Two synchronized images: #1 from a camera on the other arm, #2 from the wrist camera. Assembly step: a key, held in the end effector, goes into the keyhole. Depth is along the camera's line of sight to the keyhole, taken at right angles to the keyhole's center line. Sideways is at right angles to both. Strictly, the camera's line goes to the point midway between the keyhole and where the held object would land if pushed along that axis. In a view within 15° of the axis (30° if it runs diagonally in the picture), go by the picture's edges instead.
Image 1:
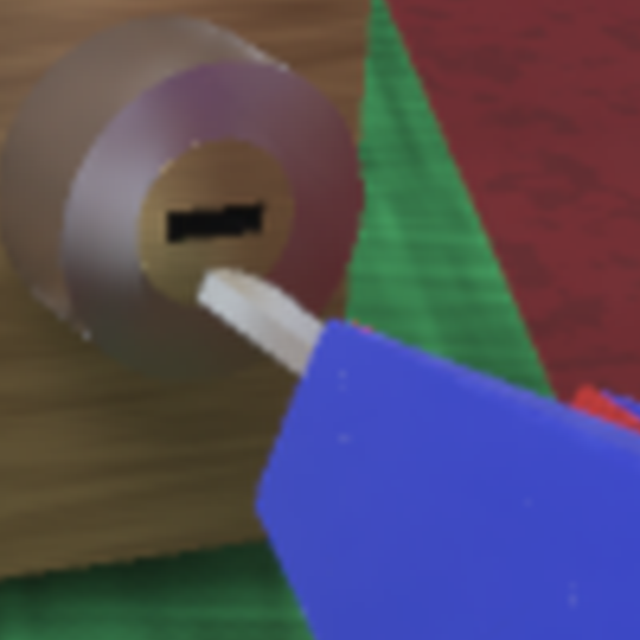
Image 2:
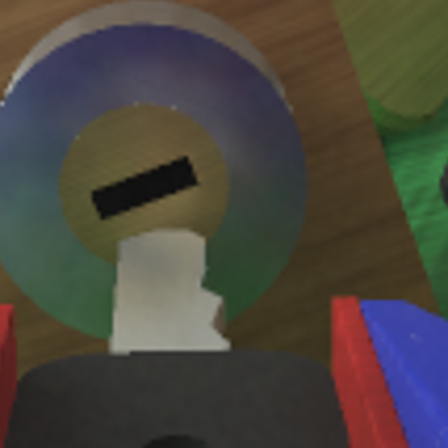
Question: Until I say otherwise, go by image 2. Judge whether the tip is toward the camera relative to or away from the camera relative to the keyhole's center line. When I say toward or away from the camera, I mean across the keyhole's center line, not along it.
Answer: Away
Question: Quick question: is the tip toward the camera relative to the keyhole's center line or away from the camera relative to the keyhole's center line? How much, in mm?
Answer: 4 mm away
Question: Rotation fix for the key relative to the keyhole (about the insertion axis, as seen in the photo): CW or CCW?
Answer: CCW
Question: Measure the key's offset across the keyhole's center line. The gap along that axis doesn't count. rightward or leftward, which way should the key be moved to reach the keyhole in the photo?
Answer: leftward
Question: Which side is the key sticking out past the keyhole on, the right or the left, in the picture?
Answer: right
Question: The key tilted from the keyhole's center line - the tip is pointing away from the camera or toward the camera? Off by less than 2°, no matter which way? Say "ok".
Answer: ok
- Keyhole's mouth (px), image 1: [215, 222]
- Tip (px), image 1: [231, 285]
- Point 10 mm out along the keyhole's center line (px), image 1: [269, 260]
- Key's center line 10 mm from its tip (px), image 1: [285, 325]
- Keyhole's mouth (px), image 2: [144, 188]
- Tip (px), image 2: [172, 243]
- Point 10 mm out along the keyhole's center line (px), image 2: [142, 219]
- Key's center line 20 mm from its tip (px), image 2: [174, 320]
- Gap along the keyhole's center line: 2 mm
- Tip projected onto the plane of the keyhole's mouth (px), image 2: [172, 236]
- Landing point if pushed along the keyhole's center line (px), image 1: [219, 277]
